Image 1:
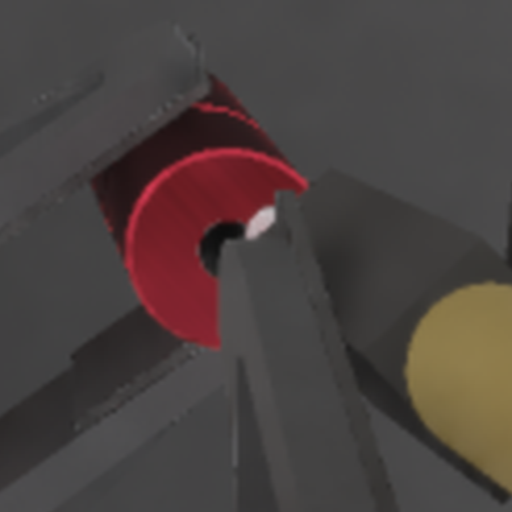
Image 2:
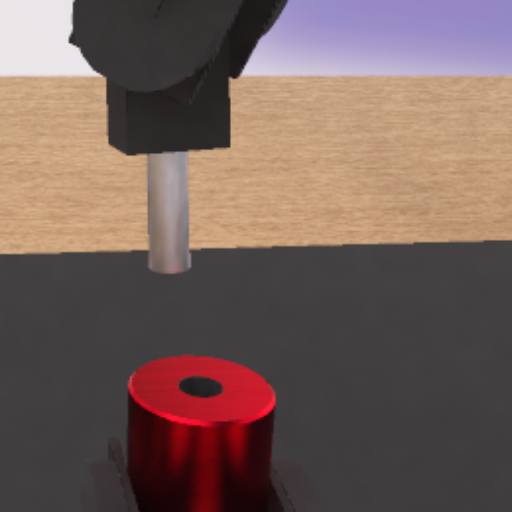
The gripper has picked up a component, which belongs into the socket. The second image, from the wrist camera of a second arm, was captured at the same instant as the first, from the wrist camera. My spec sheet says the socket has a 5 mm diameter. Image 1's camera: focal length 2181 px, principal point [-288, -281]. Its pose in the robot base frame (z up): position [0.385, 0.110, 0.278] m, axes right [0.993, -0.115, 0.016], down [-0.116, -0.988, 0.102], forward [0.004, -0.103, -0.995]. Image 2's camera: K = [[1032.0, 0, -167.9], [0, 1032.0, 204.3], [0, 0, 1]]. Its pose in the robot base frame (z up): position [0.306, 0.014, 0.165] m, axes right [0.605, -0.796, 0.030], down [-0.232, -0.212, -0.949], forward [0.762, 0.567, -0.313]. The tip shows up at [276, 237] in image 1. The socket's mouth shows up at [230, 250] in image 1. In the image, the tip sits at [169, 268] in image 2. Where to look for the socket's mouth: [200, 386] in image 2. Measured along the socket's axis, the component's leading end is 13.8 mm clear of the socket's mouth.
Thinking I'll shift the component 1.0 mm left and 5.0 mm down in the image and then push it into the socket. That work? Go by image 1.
No. Tilt the component's tail end 5° left and 6° down in the image, pivoting on its tip. Then make that move, and push it straight in.

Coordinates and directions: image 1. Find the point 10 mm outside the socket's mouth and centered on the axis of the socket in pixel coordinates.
[252, 287]

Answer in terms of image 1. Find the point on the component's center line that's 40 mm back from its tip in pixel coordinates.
[477, 361]

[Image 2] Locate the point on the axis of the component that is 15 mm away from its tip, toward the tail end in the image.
[166, 144]

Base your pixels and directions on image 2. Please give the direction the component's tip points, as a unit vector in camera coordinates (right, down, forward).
[0.08, 0.98, 0.19]

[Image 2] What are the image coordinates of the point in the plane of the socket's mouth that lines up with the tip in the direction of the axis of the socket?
[165, 371]

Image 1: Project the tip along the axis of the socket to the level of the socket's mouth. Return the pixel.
[243, 190]

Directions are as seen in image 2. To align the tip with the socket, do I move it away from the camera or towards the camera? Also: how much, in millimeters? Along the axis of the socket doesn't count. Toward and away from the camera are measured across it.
towards, 3.0 mm

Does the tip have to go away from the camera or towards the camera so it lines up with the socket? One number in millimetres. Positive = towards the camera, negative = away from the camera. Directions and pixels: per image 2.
3.0

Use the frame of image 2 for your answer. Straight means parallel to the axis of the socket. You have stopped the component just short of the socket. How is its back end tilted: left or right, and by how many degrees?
Left, 3°

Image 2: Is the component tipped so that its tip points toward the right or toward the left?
Its tip points toward the right.
